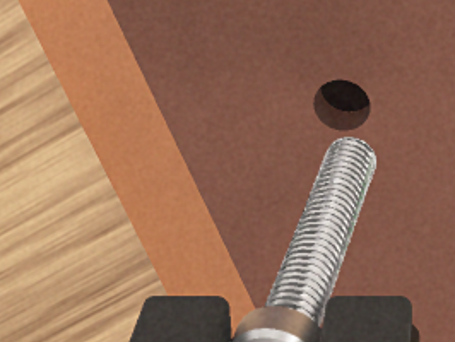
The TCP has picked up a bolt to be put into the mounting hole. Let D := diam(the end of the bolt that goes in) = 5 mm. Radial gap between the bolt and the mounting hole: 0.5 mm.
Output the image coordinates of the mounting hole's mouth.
(341, 105)

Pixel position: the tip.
(352, 157)

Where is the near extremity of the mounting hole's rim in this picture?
(349, 81)

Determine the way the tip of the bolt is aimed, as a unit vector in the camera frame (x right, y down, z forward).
[0.13, -0.51, 0.85]

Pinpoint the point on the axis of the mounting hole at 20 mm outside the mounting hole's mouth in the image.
(310, 206)

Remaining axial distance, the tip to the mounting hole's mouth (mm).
11.0 mm

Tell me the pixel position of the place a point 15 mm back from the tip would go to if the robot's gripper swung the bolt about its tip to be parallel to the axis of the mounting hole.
(328, 240)

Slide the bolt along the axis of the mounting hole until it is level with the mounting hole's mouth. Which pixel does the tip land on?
(367, 104)

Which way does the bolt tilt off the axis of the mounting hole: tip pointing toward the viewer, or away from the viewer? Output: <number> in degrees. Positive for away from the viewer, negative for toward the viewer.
-4

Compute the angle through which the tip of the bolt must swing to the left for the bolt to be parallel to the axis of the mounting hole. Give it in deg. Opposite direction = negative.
+3

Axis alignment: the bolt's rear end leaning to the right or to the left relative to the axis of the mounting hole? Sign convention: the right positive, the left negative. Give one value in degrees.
-3

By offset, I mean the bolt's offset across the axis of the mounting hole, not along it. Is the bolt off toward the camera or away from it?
toward

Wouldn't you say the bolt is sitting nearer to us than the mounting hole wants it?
Yes
